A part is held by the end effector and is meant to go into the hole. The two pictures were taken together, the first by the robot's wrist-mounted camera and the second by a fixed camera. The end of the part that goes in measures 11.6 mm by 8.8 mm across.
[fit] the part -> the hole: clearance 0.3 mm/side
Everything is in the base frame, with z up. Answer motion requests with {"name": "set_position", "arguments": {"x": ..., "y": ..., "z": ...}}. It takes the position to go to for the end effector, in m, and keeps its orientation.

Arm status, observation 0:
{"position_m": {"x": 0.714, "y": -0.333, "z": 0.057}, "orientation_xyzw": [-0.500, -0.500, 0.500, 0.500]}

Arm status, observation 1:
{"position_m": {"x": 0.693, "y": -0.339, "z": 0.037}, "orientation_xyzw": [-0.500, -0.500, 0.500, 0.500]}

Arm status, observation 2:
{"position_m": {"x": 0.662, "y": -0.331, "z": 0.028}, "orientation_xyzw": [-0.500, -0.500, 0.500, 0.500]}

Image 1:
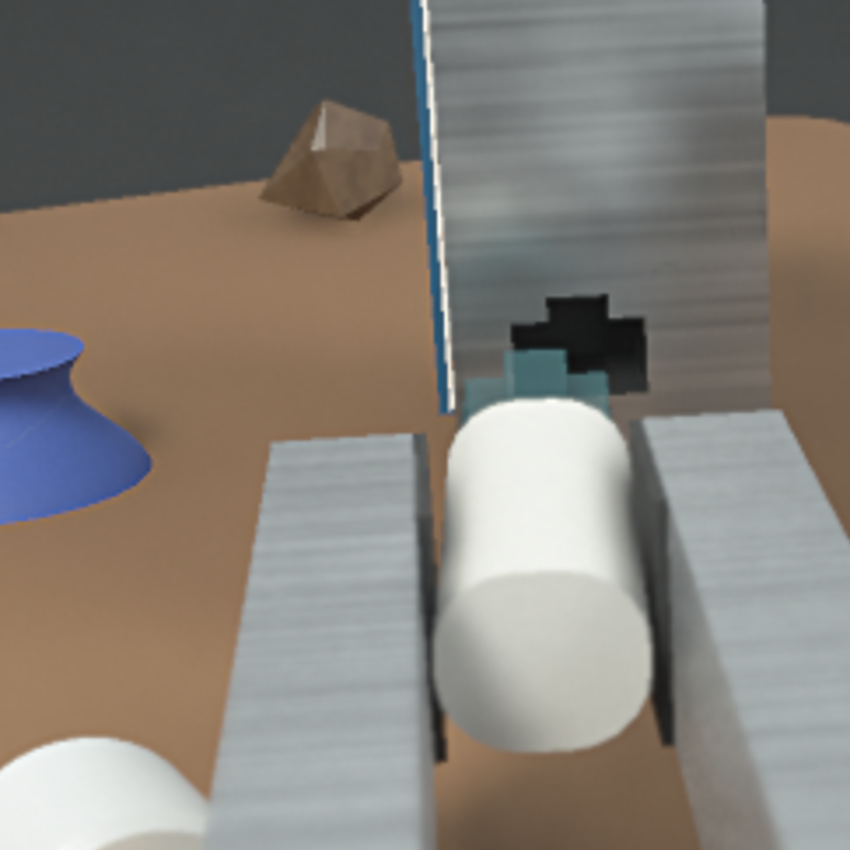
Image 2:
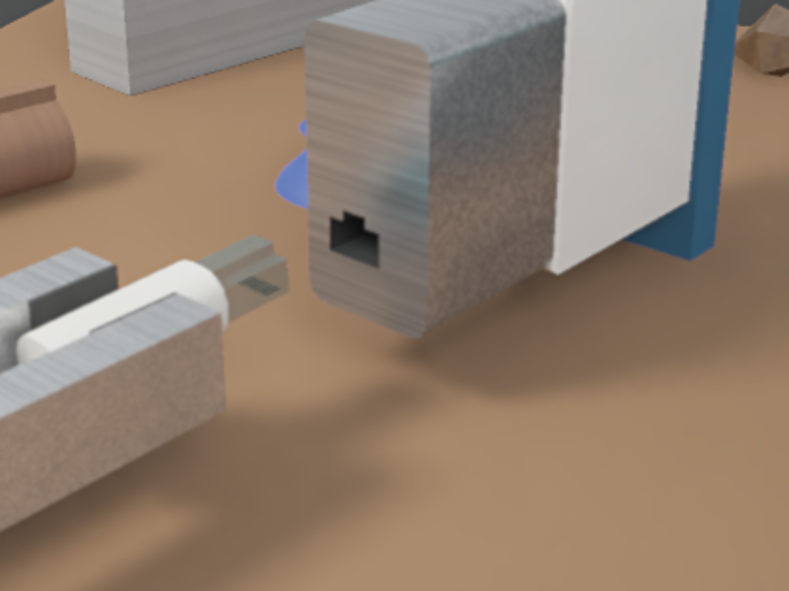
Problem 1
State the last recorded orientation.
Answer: [-0.500, -0.500, 0.500, 0.500]
